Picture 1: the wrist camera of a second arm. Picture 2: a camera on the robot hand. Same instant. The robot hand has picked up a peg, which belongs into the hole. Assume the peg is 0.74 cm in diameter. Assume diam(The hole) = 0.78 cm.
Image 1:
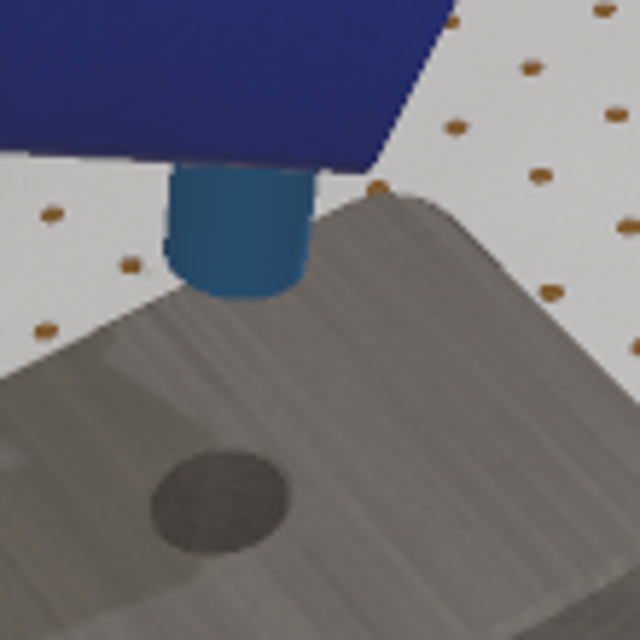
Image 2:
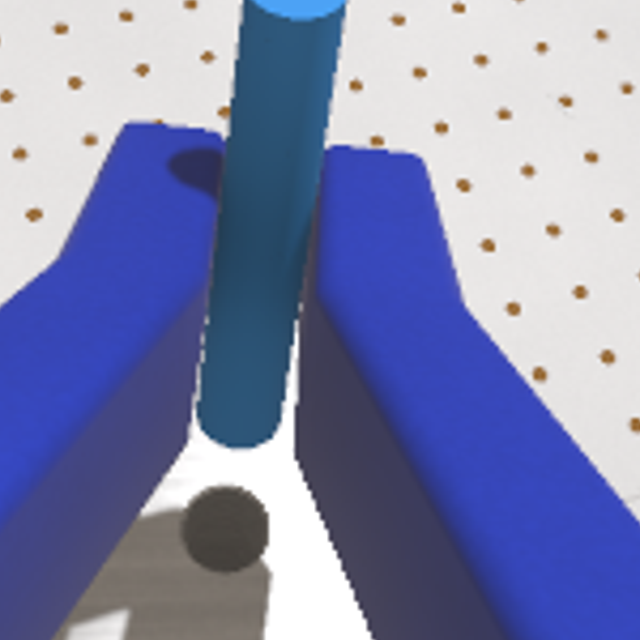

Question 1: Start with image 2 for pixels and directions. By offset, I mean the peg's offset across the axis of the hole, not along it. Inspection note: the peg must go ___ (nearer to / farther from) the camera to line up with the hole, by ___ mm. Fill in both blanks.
Nearer to, 3 mm

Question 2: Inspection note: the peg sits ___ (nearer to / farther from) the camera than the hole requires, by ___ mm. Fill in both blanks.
Farther from, 3 mm

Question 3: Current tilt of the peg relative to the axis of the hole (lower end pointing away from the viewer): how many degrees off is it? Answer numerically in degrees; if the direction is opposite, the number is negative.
-13
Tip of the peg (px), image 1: (235, 254)
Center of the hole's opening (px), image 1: (218, 497)
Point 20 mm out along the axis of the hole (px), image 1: (168, 237)
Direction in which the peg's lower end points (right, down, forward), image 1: [-0.13, 0.69, 0.71]
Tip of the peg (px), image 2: (239, 413)
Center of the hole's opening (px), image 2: (225, 528)
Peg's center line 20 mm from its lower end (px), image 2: (260, 255)
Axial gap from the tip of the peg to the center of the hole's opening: 17 mm
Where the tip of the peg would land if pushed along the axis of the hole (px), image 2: (227, 493)
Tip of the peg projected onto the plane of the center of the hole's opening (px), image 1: (272, 472)

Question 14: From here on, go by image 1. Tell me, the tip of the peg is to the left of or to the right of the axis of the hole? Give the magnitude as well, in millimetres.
3 mm right

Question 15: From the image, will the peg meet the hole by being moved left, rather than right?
Yes
